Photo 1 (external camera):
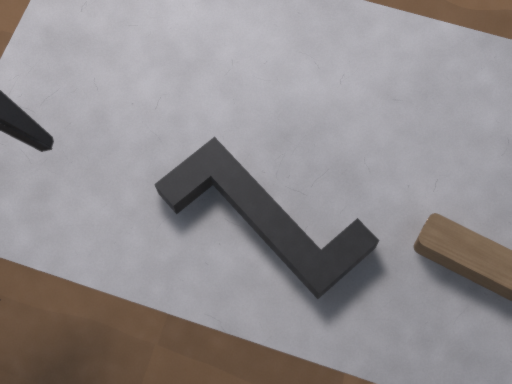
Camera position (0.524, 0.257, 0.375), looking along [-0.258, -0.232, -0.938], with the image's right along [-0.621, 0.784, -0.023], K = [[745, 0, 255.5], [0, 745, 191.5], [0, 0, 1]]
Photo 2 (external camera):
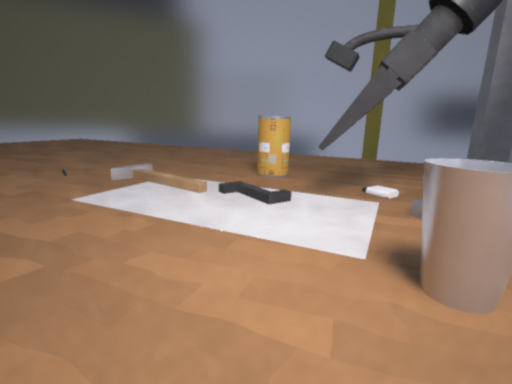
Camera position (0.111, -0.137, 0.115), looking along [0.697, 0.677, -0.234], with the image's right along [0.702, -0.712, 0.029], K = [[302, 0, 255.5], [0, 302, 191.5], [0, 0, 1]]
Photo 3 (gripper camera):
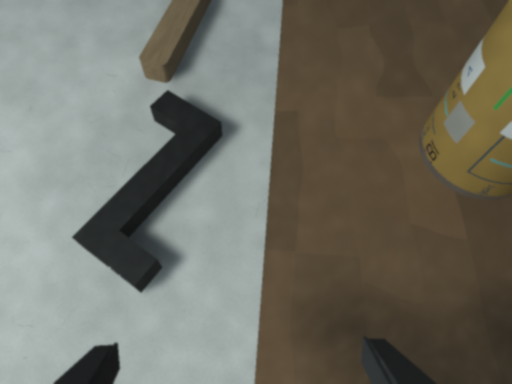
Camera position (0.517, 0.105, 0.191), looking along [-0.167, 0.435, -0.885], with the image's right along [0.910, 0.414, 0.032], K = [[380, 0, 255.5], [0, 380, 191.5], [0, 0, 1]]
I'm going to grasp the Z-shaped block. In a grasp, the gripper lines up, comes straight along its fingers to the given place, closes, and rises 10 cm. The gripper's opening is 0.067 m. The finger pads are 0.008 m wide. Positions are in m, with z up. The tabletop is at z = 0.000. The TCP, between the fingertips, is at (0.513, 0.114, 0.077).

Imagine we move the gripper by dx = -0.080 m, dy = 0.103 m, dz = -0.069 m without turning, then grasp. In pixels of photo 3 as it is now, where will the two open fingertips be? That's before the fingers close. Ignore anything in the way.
(137, 131) and (251, 130)

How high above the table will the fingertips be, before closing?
0.008 m

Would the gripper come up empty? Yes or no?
No

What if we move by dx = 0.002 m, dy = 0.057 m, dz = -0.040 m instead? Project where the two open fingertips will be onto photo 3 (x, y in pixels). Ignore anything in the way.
(225, 234) and (378, 232)

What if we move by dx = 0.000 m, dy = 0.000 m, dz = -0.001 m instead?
(120, 354) and (361, 348)

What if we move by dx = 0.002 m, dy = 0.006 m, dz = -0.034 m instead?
(160, 347) and (345, 343)
